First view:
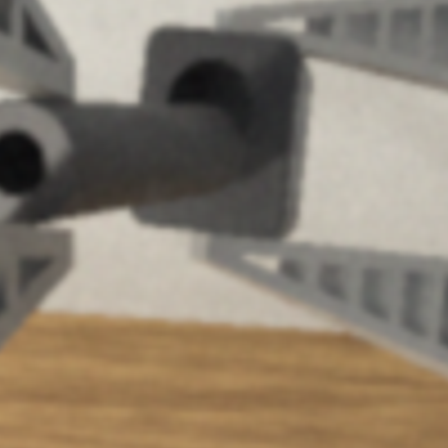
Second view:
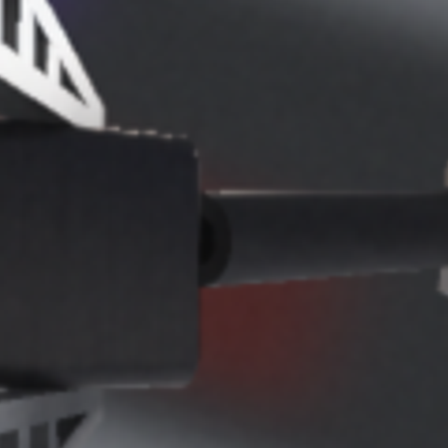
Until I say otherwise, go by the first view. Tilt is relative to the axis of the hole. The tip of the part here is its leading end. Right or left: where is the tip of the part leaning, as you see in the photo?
right

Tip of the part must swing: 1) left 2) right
1

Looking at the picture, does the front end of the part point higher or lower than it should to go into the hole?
higher

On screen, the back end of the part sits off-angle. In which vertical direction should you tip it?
Up

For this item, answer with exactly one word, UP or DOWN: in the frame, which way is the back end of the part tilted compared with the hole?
DOWN

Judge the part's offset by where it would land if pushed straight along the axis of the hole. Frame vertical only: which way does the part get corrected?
Toward the top

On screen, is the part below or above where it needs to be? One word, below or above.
below
